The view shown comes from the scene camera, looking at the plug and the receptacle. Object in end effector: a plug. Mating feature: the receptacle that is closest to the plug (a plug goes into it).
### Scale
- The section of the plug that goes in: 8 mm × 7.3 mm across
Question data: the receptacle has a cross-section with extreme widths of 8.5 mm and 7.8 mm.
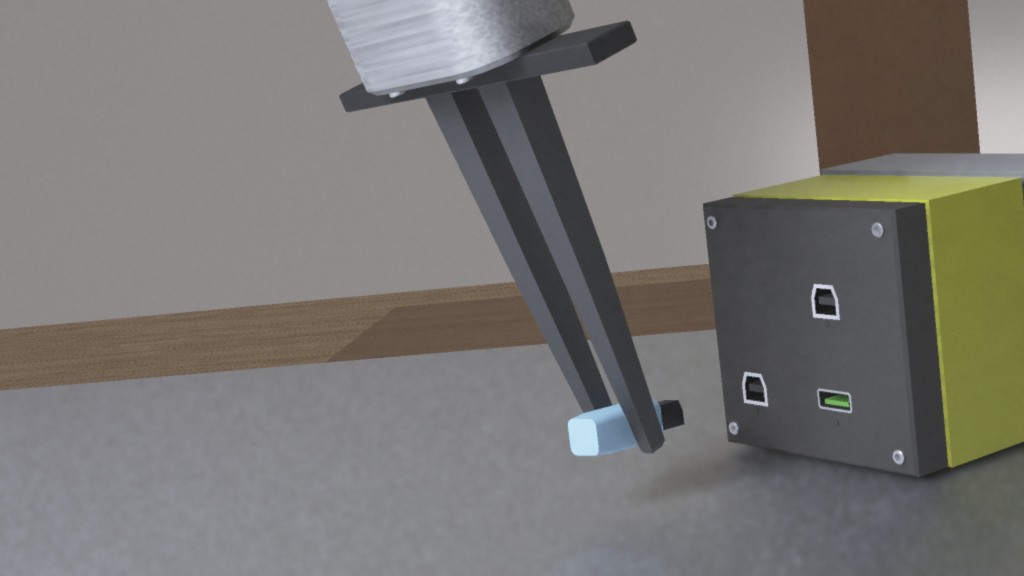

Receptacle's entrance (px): (754, 388)
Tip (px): (673, 412)
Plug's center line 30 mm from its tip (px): (606, 430)
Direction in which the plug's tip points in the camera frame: [0.70, -0.13, 0.70]
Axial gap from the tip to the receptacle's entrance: 33 mm
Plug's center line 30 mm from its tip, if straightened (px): (594, 435)
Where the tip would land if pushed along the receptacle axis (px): (753, 387)
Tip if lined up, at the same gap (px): (674, 413)

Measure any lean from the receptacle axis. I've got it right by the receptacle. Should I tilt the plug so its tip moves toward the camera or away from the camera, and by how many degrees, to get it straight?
Tip toward the camera, 10.7°
